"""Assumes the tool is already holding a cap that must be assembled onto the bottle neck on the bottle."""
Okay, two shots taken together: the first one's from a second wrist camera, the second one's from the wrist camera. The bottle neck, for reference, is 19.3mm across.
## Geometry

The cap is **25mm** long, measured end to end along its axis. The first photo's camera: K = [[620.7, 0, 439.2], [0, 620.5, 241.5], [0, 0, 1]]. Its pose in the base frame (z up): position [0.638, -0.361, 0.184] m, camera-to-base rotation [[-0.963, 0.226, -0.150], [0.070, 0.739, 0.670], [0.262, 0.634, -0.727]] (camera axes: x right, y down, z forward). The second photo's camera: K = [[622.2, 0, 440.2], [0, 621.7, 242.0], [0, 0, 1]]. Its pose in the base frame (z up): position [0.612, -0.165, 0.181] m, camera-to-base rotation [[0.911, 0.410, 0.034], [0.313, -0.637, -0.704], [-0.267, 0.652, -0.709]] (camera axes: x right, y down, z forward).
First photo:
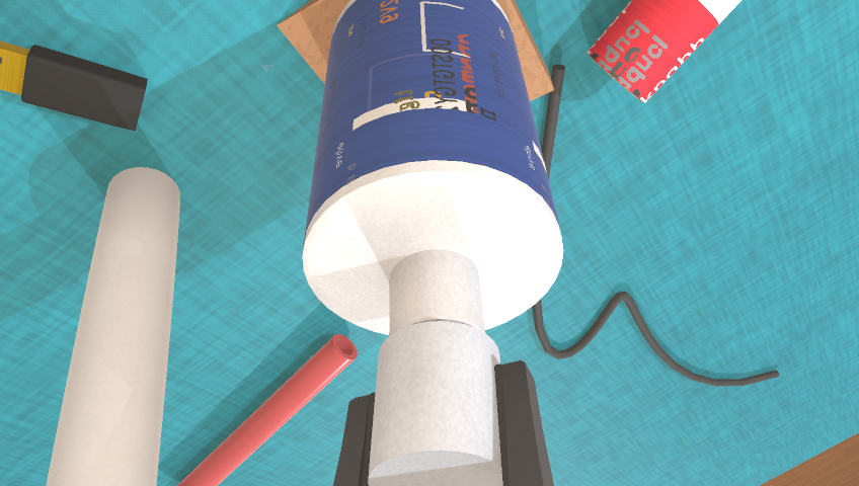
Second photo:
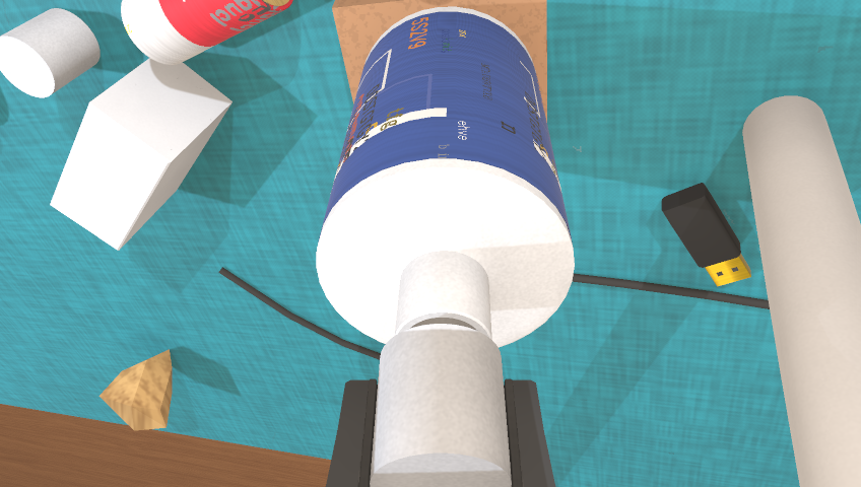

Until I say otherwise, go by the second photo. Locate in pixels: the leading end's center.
[440, 359]
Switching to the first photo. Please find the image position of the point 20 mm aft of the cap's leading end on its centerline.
[438, 455]
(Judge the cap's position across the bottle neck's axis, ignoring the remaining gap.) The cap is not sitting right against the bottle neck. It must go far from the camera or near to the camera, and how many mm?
Far from the camera, by 0.9 mm.
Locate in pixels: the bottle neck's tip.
[437, 345]
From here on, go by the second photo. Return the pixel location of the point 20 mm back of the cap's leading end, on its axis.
[440, 457]
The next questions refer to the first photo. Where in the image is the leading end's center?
[439, 357]
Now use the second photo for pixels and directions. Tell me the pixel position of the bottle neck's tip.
[443, 344]
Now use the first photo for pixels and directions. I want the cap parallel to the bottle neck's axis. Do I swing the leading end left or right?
left
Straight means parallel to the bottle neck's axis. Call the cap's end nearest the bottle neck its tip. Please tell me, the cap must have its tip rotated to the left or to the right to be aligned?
To the left.
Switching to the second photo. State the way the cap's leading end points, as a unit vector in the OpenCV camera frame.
[0.00, -0.71, 0.71]
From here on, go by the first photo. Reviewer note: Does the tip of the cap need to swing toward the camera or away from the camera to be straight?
The tip needs to swing 3° toward the camera.
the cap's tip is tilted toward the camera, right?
no
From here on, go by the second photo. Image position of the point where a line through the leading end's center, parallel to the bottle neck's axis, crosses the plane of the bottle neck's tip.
[441, 347]
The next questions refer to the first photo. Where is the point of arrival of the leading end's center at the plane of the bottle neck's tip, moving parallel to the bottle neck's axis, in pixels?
[438, 343]
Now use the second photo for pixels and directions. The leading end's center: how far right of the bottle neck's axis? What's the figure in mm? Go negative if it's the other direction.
-0.4
